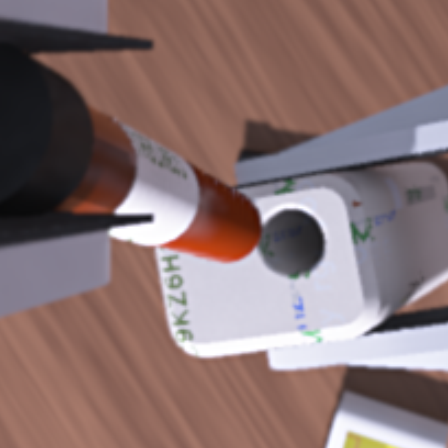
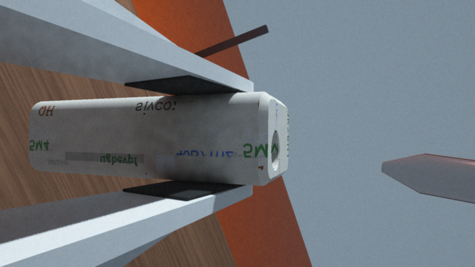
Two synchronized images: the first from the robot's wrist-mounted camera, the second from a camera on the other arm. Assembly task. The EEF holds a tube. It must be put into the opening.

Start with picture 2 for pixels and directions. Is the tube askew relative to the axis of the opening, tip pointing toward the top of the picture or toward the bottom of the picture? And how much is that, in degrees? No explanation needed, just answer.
up, 8°
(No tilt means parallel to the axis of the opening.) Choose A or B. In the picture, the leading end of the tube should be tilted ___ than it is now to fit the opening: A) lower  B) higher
A
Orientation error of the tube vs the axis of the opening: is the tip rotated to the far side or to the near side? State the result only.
far side
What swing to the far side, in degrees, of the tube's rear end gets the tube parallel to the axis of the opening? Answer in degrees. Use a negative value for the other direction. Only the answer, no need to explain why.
+8
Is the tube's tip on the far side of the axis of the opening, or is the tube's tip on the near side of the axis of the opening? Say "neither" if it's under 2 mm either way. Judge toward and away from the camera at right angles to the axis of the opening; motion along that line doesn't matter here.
neither
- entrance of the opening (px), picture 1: (291, 241)
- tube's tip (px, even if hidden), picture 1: (237, 231)
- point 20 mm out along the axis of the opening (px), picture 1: (254, 252)
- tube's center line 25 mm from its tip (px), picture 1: (200, 215)
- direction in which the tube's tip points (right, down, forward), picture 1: [0.30, 0.14, 0.94]
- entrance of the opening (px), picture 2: (275, 150)
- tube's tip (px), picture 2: (381, 166)
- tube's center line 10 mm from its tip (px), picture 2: (427, 174)
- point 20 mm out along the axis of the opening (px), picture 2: (348, 152)
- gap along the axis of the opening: 28.3 mm
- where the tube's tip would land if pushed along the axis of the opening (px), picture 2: (275, 162)
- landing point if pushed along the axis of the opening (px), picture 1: (292, 218)
